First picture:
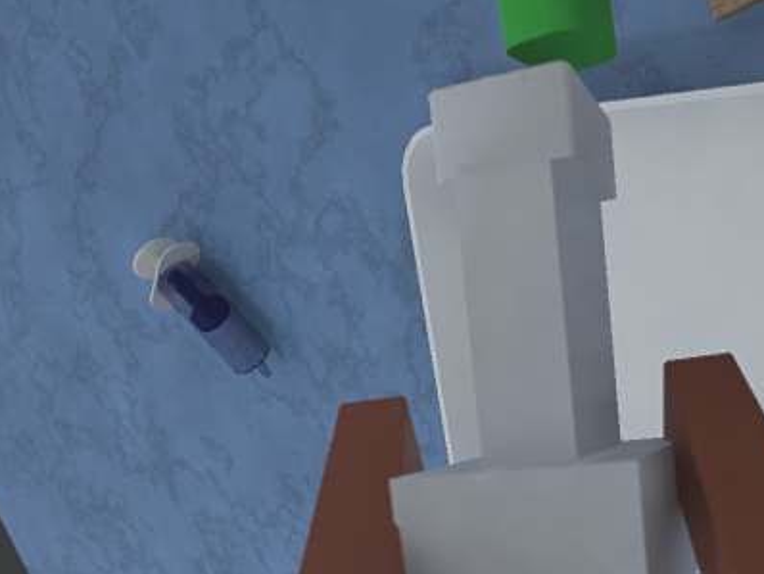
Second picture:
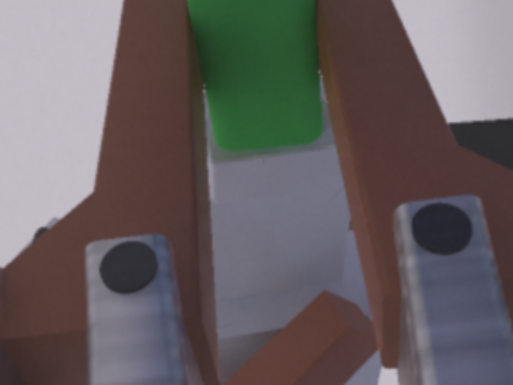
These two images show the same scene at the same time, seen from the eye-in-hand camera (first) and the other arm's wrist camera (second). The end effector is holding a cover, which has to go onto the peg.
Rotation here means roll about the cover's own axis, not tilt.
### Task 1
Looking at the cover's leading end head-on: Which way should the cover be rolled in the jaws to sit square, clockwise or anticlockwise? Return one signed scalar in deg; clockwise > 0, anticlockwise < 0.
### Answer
-16

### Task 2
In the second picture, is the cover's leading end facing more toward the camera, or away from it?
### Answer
toward

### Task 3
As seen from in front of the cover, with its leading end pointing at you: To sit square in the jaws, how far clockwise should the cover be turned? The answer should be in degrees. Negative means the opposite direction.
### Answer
-16
